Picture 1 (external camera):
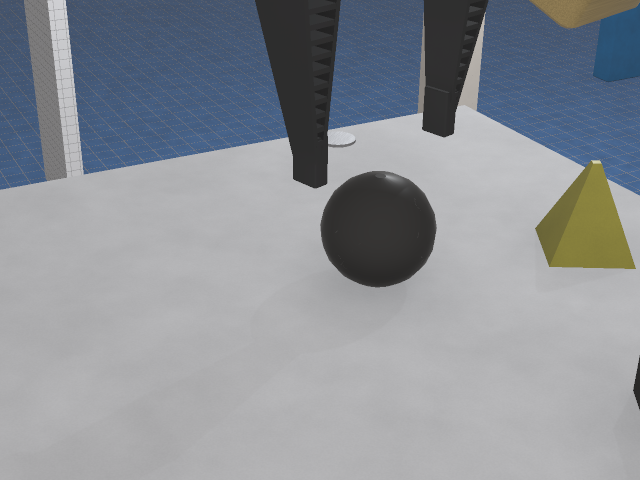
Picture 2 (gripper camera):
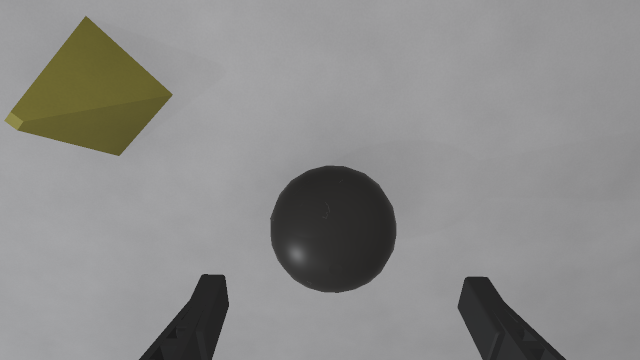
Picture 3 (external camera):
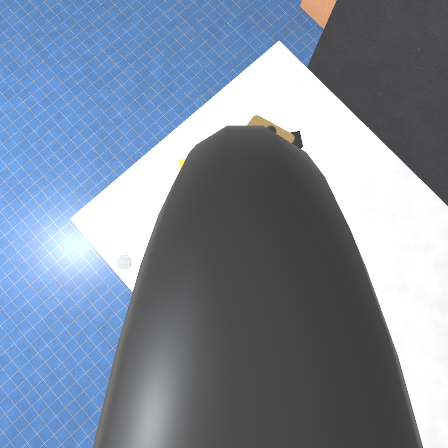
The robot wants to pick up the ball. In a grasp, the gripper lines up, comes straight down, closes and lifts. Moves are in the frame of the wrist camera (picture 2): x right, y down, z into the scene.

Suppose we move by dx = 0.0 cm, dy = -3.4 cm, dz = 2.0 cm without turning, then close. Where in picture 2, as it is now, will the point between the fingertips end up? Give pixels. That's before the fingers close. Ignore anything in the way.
(341, 193)

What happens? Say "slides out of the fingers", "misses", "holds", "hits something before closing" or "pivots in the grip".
slides out of the fingers
